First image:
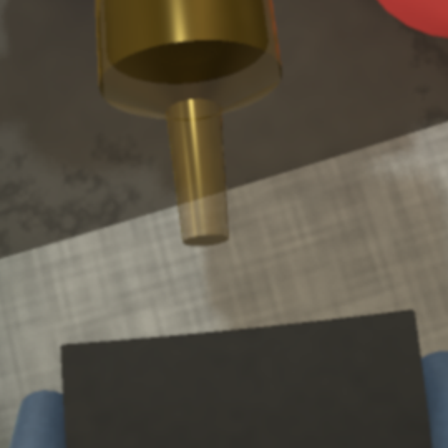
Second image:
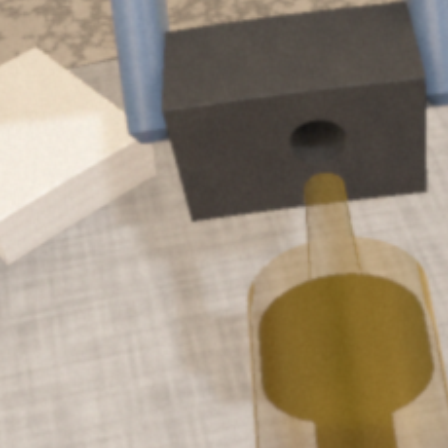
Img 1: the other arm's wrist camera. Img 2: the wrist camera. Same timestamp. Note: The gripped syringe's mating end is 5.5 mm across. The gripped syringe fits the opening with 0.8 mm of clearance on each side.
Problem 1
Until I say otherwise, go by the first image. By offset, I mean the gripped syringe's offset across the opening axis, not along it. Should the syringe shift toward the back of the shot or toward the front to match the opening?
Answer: Toward the back
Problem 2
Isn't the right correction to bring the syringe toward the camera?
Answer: No
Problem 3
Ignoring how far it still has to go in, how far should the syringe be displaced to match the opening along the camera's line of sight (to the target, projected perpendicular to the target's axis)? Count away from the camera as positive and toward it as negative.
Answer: +1.6 mm
